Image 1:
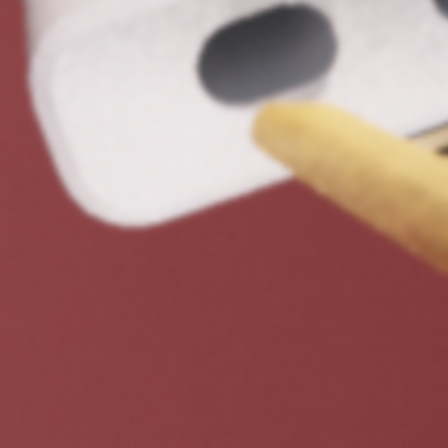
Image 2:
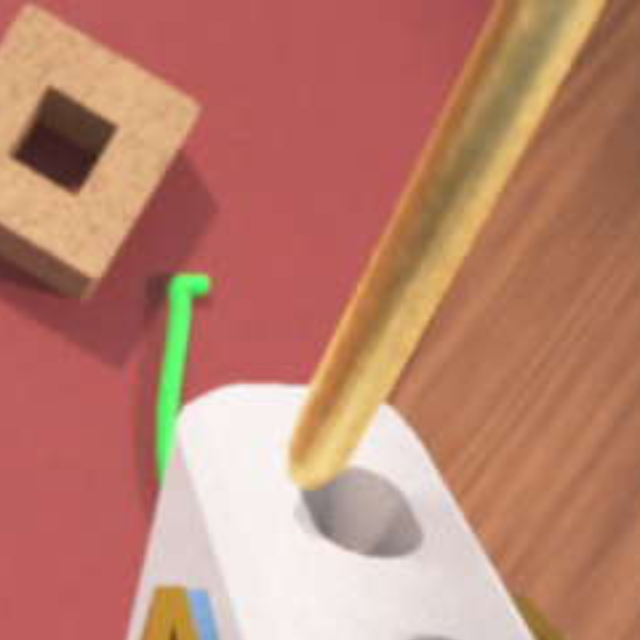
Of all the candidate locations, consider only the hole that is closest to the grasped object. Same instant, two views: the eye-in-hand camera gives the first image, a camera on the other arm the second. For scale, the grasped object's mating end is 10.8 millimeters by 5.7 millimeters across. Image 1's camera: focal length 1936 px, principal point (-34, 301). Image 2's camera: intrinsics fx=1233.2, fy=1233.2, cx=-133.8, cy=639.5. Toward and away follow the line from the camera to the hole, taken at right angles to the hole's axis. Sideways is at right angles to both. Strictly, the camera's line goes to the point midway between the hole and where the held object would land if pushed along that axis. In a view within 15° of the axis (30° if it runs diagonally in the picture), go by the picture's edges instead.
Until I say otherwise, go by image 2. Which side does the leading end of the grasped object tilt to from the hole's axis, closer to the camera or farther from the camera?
Farther

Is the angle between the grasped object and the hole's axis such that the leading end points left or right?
Left

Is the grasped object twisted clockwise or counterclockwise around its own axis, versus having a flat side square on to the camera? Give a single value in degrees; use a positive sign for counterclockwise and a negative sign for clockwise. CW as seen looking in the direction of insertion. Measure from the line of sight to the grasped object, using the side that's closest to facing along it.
5.8

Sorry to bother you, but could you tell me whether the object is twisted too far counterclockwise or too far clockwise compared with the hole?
Clockwise

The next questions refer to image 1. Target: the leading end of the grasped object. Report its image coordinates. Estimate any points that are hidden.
(288, 123)

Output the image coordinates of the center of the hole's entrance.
(266, 57)

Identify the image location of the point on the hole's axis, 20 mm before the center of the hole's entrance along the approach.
(295, 112)

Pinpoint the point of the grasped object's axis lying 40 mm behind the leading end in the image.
(429, 202)

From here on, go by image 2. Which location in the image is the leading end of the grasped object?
(307, 466)

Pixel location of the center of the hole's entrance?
(359, 509)

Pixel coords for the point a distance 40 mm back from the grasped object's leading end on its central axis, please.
(526, 43)

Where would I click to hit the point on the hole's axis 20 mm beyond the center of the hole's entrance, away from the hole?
(428, 317)

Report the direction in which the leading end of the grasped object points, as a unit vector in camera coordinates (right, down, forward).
[-0.09, 0.60, 0.79]

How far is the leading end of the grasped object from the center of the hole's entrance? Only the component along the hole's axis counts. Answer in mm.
4.5 mm

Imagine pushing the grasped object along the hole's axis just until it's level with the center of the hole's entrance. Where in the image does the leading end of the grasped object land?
(294, 505)

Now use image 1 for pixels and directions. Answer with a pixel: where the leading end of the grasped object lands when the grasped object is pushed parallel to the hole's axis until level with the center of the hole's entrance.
(282, 110)
